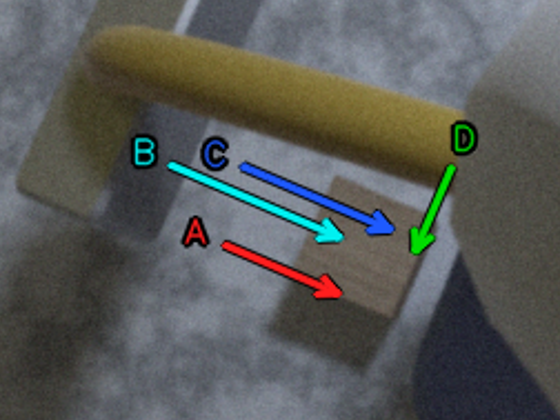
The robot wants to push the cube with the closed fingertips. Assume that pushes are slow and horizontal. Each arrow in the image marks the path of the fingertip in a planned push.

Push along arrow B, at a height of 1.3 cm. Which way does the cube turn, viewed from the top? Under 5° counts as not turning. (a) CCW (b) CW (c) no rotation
c

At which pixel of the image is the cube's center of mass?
(367, 249)

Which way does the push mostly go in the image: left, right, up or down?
right

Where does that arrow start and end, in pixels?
From (171, 165) to (338, 237)
